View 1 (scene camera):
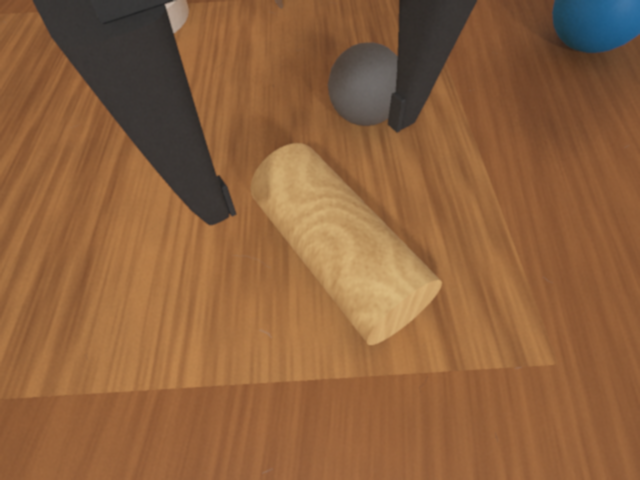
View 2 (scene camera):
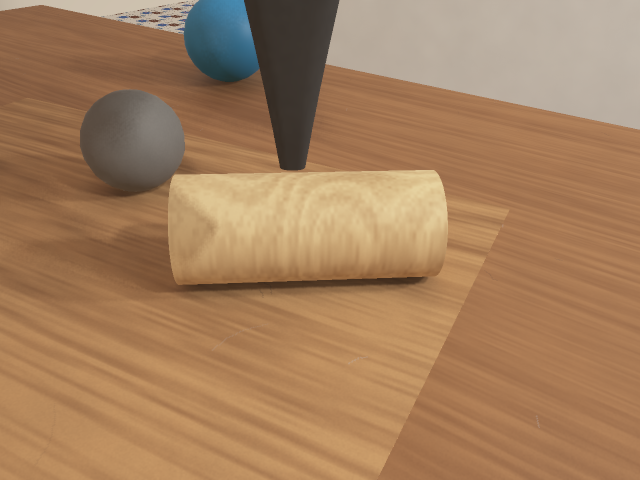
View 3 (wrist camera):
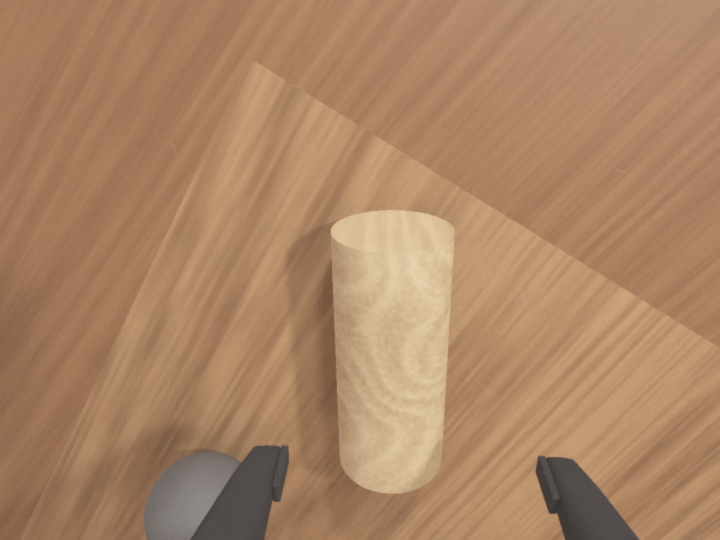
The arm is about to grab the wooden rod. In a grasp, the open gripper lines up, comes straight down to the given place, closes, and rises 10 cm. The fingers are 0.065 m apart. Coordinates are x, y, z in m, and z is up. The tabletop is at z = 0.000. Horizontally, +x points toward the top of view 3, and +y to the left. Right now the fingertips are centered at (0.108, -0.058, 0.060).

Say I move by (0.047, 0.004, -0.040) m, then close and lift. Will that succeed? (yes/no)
yes
